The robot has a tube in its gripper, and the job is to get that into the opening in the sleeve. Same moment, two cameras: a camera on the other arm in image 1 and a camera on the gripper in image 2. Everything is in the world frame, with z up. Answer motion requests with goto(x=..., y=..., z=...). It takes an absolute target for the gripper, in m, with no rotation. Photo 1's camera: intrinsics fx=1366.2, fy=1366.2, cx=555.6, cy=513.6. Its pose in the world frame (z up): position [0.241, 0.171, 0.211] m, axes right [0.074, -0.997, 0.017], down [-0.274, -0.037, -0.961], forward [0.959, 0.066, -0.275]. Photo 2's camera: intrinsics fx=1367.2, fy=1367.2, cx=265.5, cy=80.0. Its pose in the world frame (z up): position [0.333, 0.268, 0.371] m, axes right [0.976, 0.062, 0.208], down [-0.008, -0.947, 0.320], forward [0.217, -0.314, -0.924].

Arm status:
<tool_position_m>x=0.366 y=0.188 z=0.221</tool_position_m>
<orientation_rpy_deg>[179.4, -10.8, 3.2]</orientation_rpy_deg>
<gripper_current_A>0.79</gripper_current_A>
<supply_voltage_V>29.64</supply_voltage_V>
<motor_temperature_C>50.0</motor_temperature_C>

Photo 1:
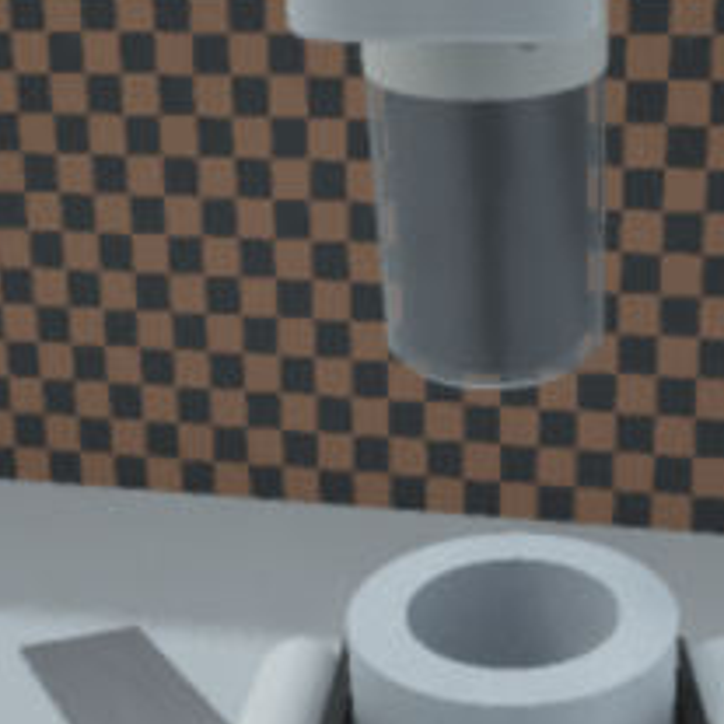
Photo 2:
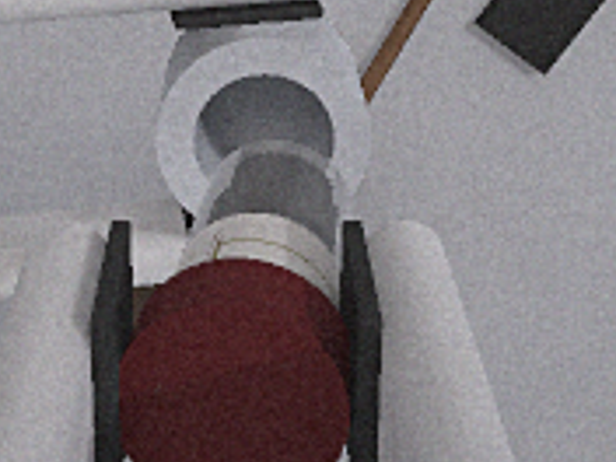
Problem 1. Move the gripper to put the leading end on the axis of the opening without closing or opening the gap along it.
goto(x=0.365, y=0.186, z=0.221)
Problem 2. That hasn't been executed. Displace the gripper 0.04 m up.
goto(x=0.366, y=0.188, z=0.261)
